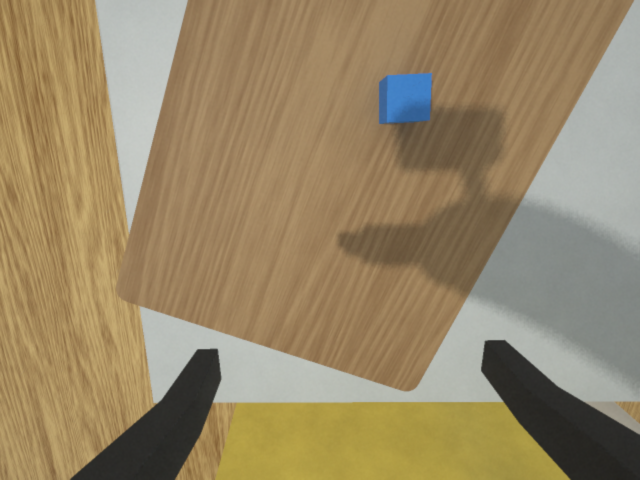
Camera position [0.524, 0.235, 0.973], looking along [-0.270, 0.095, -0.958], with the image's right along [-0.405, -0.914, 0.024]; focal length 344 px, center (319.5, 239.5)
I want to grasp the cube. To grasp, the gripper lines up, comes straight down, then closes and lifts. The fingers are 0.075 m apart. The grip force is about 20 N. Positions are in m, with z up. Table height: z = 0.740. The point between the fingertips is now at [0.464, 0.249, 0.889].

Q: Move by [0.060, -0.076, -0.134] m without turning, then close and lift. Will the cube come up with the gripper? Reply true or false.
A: true

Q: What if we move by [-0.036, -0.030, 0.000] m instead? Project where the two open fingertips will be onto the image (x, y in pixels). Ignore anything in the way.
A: [364, 421] and [607, 412]

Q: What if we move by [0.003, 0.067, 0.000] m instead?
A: [14, 437] and [266, 428]

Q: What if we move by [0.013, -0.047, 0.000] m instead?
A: [355, 259] and [639, 251]

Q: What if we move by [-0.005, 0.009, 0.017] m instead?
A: [177, 437] and [485, 426]

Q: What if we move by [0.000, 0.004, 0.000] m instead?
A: [206, 369] and [468, 361]

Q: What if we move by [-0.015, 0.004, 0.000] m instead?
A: [232, 408] and [484, 400]
